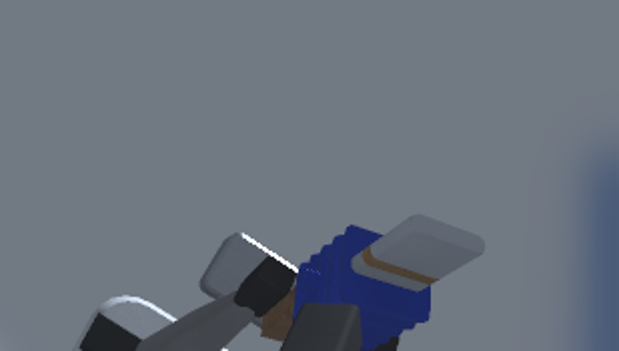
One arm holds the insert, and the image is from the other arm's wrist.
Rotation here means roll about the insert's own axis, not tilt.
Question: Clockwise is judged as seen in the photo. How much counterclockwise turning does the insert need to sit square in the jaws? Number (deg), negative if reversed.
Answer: -18
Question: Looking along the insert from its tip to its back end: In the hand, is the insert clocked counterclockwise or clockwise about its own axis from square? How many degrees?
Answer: 18° counterclockwise
